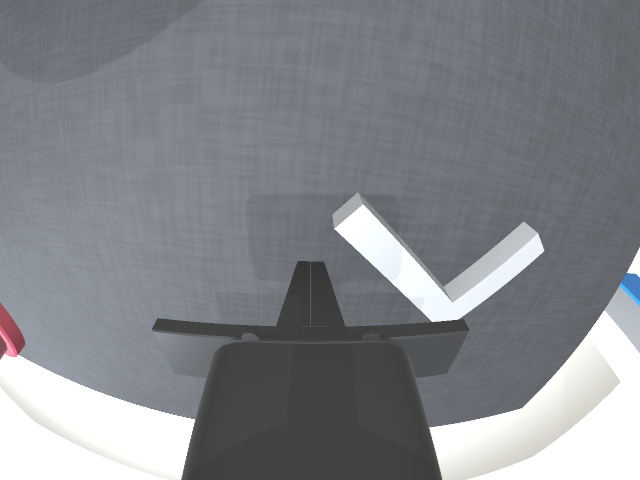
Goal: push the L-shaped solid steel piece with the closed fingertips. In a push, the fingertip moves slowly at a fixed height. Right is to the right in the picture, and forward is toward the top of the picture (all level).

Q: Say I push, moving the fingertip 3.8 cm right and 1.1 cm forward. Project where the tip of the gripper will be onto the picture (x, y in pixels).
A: [398, 247]

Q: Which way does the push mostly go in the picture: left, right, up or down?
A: right

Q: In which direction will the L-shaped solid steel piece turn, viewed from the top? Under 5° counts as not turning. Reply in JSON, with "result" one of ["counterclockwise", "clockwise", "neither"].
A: {"result": "clockwise"}
